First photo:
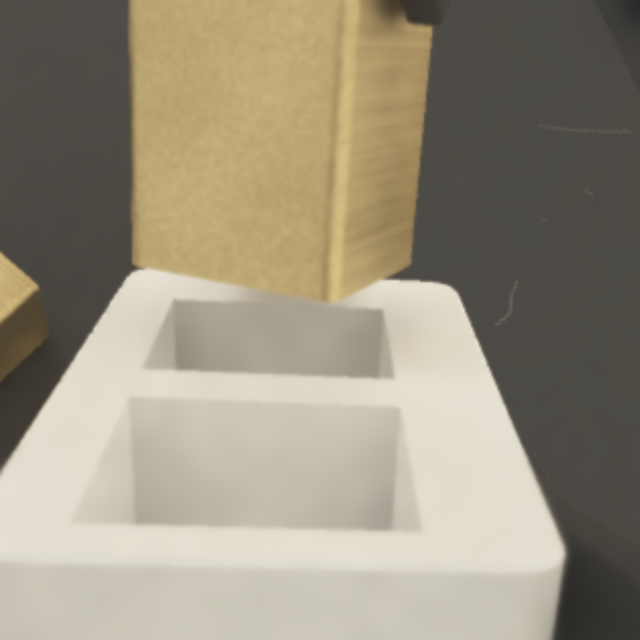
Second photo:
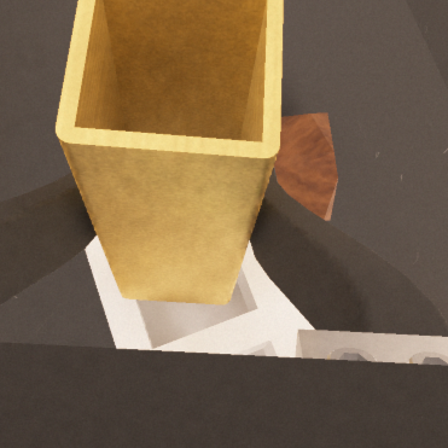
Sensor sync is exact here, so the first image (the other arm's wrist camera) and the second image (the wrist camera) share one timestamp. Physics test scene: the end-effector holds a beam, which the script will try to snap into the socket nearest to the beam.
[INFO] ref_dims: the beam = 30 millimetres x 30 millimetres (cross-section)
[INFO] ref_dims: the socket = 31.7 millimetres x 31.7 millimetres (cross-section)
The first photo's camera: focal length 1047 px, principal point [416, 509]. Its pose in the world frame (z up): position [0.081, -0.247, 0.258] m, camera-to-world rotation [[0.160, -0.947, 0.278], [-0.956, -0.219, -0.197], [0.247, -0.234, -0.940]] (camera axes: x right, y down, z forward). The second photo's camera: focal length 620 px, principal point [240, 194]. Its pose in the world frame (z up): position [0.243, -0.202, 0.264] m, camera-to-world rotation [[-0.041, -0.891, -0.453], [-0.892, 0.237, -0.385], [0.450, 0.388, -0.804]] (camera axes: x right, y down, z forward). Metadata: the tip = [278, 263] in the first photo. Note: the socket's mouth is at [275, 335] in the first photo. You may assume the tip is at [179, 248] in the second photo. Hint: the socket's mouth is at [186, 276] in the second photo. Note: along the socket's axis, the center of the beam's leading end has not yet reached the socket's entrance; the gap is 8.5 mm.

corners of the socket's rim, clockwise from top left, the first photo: [173, 298], [383, 308], [395, 379], [141, 369]
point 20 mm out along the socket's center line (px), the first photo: [276, 187]
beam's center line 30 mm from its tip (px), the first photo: [288, 30]
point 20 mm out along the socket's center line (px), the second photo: [186, 259]
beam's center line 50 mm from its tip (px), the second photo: [178, 176]
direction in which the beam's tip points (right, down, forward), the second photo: [-0.09, 0.38, 0.92]
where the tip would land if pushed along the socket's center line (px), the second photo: [180, 256]
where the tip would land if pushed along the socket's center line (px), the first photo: [278, 322]
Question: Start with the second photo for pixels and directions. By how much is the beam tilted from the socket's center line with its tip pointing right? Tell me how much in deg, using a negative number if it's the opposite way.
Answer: -1.0
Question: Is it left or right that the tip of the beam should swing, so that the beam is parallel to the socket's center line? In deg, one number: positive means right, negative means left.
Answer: 1.0
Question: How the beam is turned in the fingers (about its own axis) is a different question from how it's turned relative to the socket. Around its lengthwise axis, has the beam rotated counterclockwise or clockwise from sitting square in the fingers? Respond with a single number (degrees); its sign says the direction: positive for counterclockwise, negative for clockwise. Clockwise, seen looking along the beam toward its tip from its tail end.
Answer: 0.0
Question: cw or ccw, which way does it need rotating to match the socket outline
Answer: ccw
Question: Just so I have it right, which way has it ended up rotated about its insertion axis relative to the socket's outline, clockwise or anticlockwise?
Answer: Clockwise
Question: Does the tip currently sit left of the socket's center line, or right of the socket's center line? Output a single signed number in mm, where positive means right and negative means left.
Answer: -2.1
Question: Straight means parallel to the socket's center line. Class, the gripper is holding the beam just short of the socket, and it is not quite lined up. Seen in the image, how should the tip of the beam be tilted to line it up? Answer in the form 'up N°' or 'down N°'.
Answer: up 1.8°
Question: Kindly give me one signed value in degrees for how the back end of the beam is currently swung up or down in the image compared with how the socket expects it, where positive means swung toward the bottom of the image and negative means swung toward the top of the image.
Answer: -1.8°
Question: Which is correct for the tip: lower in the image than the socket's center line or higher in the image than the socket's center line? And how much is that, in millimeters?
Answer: higher, 5.9 mm
